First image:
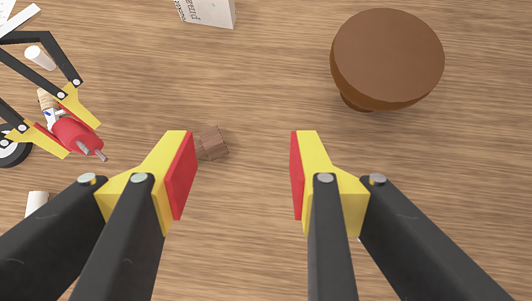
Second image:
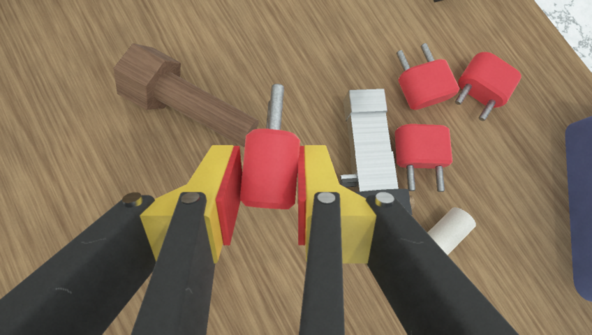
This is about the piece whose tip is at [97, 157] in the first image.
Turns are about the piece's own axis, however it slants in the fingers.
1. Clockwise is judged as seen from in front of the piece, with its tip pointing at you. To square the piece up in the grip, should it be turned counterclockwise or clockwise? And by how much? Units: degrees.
clockwise, 8.3°
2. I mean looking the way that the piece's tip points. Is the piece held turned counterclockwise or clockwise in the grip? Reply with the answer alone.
clockwise
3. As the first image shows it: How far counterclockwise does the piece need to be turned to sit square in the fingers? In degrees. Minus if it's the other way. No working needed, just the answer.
-8.3
